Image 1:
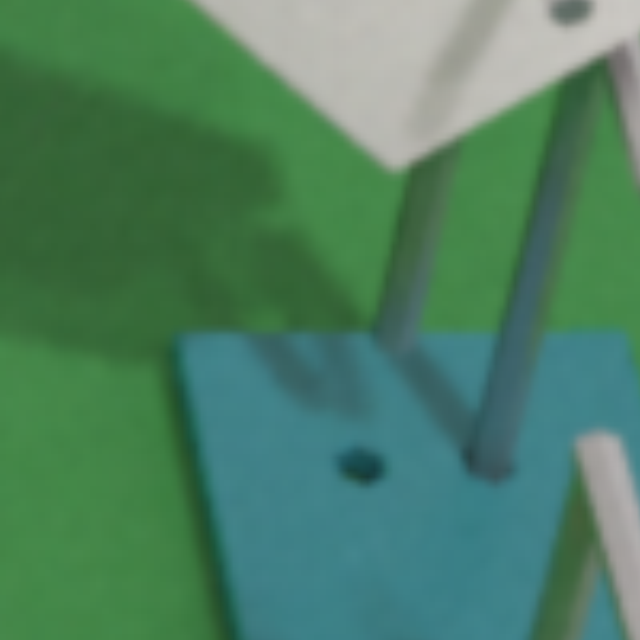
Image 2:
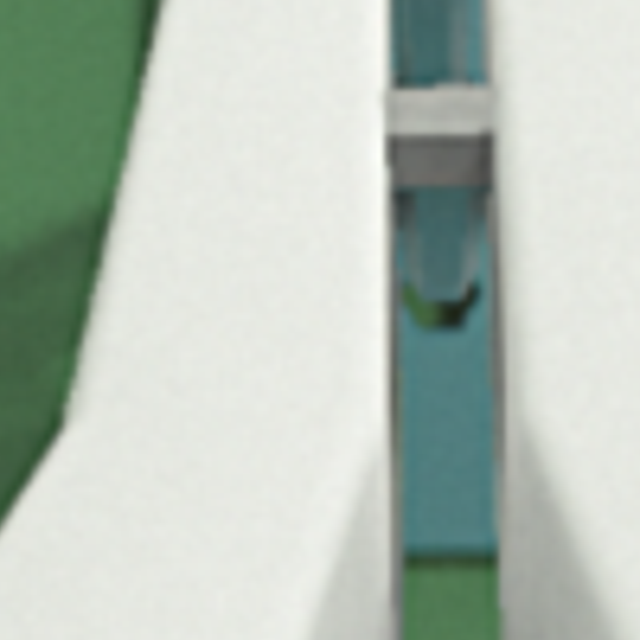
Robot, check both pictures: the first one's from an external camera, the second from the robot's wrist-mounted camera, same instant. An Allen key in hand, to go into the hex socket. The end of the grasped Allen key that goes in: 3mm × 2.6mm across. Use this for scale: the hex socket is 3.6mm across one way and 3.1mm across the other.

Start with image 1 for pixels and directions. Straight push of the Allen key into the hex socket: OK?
Yes. It's lined up and straight, so slide it straight in.

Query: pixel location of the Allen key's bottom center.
[392, 341]

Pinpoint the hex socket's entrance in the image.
[361, 463]

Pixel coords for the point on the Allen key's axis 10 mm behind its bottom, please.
[416, 238]

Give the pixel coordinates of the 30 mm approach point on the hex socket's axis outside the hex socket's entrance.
[432, 156]

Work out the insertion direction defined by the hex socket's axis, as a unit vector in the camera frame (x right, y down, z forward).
[-0.05, 0.78, 0.62]

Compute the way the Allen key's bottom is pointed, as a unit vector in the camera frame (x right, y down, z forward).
[-0.05, 0.78, 0.62]

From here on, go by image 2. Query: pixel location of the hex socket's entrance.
[438, 293]

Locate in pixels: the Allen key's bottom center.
[441, 269]

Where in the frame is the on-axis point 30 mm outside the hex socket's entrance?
[435, 237]

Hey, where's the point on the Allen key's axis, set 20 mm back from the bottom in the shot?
[441, 227]

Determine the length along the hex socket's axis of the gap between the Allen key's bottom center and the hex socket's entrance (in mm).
12.4 mm

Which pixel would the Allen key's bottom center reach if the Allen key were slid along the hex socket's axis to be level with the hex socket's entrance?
[442, 289]

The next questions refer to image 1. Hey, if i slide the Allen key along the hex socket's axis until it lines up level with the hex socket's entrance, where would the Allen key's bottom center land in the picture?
[364, 464]
